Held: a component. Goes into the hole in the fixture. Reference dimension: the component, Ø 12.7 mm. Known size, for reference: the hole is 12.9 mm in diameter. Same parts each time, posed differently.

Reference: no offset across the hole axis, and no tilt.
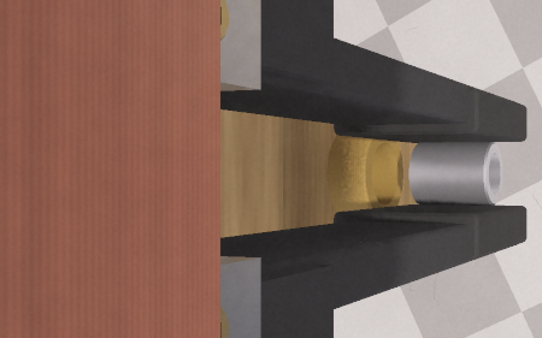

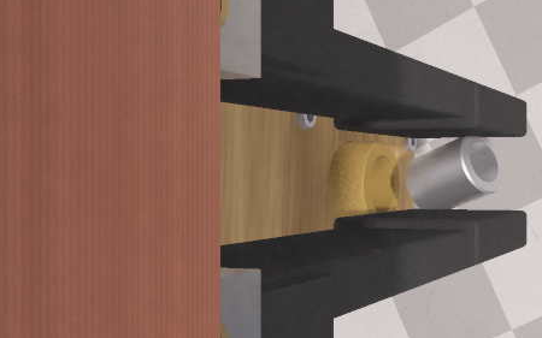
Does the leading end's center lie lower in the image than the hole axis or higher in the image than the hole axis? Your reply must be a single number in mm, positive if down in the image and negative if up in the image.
0.1

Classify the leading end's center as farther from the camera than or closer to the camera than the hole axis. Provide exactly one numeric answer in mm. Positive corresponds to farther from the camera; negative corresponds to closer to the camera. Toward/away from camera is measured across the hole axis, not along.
-6.2

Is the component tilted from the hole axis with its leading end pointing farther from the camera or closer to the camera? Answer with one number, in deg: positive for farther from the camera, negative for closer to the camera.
23

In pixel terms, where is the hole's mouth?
(382, 184)

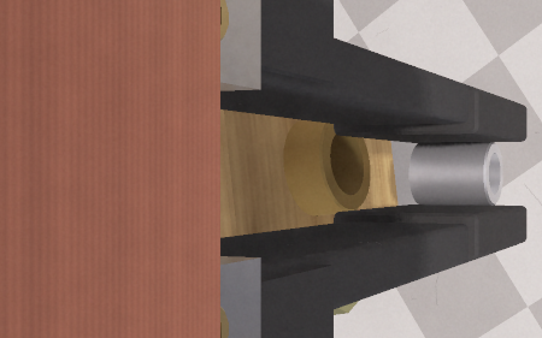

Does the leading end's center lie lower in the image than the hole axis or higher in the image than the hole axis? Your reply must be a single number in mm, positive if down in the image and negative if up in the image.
4.2

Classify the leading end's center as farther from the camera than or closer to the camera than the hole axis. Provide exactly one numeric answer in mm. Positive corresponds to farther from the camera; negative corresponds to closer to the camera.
9.2

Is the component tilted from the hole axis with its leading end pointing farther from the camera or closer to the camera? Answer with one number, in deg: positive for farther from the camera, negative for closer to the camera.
-1

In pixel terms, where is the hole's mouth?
(347, 162)

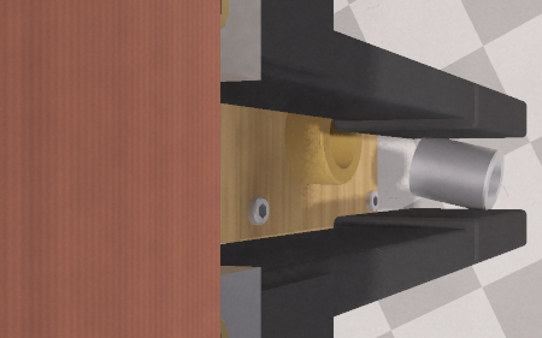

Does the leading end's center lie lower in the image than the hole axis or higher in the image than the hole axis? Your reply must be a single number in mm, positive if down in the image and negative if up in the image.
5.7

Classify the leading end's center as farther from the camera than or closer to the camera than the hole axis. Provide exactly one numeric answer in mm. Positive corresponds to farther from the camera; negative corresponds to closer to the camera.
-0.2

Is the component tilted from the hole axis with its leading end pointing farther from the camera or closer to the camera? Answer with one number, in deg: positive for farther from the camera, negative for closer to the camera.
1

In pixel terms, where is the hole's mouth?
(343, 137)

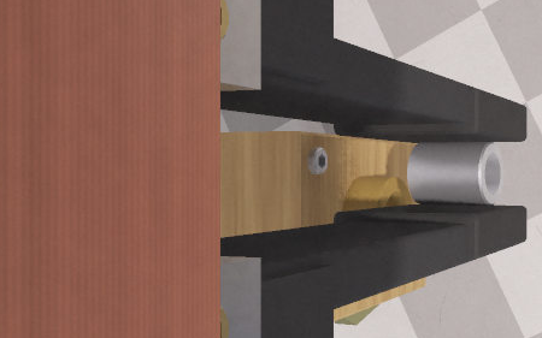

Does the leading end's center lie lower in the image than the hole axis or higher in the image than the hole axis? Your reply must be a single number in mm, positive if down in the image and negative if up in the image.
-10.1

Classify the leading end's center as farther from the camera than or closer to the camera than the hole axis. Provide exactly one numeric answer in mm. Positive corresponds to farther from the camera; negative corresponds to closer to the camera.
-6.3

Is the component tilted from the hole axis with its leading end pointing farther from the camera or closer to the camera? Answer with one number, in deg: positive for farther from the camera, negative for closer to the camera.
6

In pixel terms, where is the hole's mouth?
(396, 221)

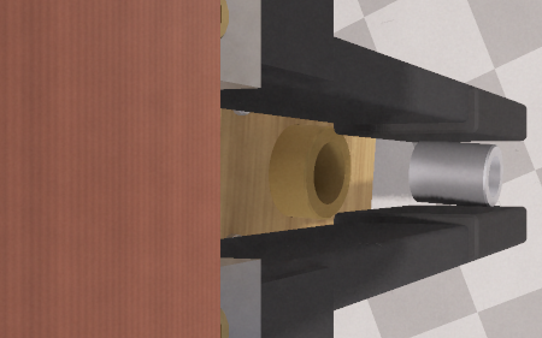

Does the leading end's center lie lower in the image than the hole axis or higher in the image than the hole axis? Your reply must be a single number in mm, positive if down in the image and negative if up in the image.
-1.8

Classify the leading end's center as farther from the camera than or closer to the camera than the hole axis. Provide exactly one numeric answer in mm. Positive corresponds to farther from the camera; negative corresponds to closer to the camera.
3.4

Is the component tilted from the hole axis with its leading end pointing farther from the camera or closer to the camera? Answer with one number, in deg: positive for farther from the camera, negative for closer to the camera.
0

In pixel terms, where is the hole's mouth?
(329, 173)

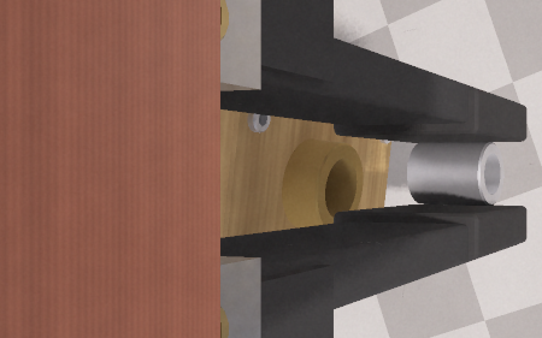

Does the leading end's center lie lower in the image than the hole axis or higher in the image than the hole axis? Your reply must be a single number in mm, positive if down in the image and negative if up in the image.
-5.4

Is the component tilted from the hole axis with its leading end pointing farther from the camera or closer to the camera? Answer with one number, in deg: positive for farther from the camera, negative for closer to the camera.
5

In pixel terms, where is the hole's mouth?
(341, 188)

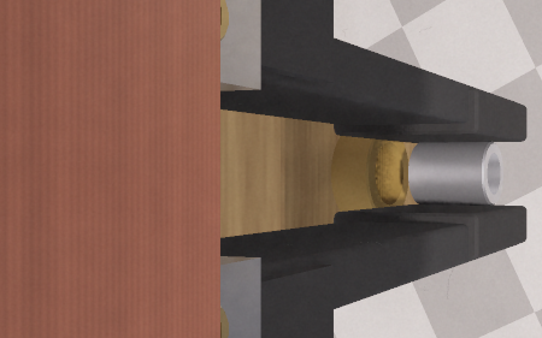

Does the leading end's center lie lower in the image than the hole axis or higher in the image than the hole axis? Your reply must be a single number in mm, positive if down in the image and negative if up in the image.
0.0

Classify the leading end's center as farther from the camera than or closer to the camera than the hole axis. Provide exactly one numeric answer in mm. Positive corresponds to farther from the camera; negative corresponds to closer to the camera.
0.0

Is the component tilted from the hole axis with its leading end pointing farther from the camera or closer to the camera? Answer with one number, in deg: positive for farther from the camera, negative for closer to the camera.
0

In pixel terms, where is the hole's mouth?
(389, 173)
